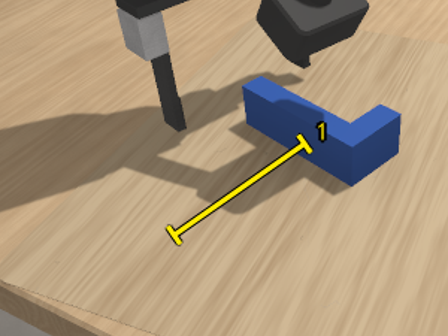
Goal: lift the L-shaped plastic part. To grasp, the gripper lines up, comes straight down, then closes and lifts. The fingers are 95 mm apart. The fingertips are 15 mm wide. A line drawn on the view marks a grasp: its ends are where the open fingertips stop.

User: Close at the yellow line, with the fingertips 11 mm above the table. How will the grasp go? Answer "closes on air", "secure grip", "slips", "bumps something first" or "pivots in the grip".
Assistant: bumps something first
